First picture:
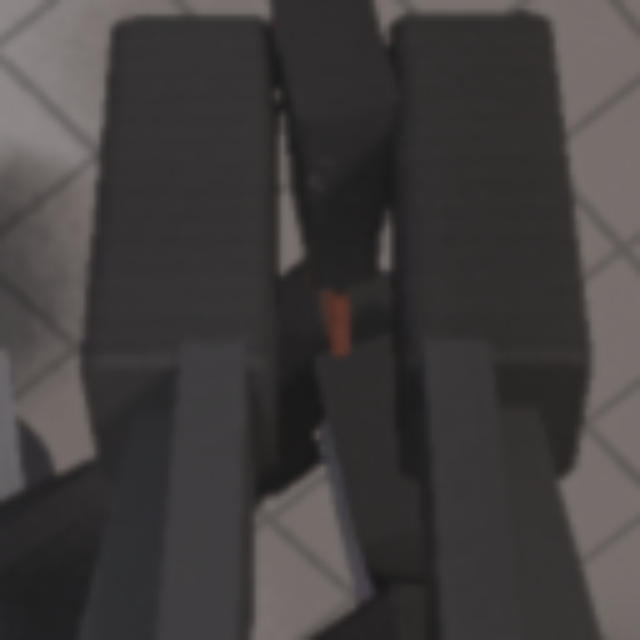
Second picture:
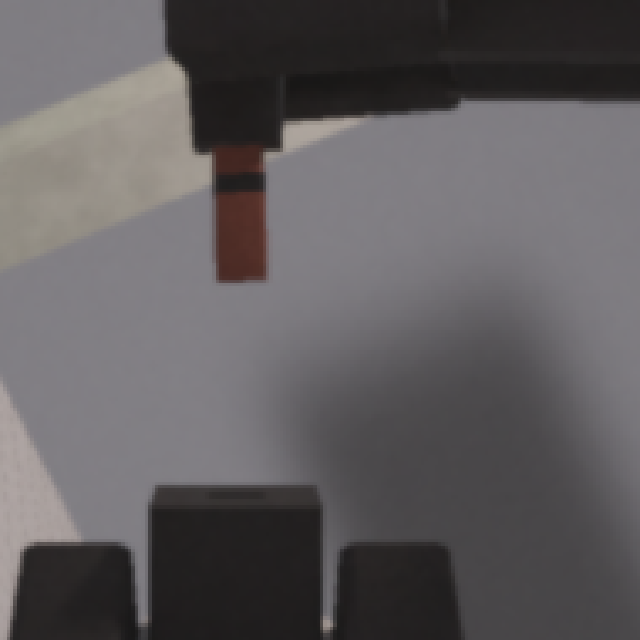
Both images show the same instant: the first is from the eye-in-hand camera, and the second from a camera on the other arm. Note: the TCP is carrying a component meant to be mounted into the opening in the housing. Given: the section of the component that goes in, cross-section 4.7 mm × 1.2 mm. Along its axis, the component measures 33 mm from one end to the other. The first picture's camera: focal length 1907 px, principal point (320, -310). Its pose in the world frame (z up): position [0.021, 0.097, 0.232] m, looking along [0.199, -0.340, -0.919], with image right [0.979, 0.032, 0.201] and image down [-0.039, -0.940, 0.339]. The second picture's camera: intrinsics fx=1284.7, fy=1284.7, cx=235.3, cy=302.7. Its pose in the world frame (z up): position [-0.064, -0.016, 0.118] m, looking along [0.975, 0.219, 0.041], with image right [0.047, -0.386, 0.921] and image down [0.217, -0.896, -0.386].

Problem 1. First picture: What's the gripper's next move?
Tilt the component's back end 7.5° left, pivoting on its leading end. Move the component 3.3 mm right and 0.5 mm farther from the camera. Then guide it straight in.

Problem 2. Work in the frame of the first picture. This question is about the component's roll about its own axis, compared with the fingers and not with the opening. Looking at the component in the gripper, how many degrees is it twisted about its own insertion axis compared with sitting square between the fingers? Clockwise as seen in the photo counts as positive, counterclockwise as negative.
-10.3°

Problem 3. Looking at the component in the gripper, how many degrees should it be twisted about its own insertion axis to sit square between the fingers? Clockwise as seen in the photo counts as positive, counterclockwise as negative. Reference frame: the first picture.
10.3°
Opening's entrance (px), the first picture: (407, 426)
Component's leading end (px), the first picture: (335, 326)
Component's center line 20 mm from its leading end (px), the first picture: (332, 162)
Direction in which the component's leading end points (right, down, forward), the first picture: [0.01, 0.74, 0.67]
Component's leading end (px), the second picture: (241, 281)
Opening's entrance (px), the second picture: (235, 495)
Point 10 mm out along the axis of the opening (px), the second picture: (235, 386)
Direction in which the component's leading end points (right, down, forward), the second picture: [0.03, 0.99, -0.10]
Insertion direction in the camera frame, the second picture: [0.00, 1.00, 0.03]
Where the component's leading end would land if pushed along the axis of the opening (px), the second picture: (241, 501)
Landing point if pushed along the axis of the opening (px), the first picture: (367, 444)

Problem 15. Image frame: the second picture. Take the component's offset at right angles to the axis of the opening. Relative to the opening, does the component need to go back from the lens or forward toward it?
Back from the lens, 3.3 mm.

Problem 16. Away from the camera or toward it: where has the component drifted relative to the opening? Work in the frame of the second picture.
Toward it
